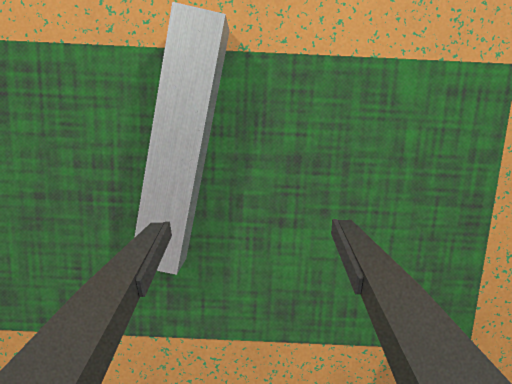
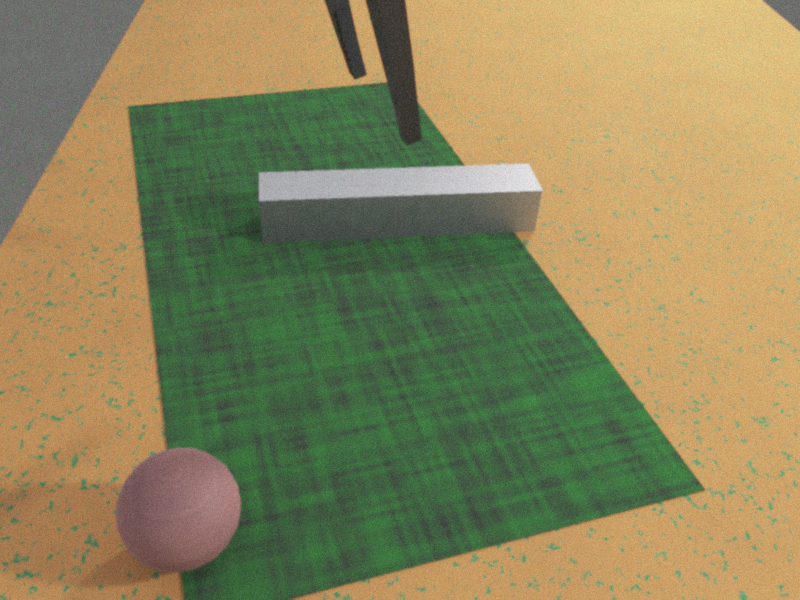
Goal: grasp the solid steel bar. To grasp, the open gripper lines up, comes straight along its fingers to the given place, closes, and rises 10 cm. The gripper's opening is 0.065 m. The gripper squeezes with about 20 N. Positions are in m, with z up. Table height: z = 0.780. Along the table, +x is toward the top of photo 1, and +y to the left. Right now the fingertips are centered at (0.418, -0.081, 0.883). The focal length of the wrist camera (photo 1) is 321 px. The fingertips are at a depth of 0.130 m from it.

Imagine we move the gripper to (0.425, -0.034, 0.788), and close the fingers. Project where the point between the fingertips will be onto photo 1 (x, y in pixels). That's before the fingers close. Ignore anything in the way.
(185, 180)

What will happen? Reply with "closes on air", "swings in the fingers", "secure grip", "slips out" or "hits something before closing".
swings in the fingers
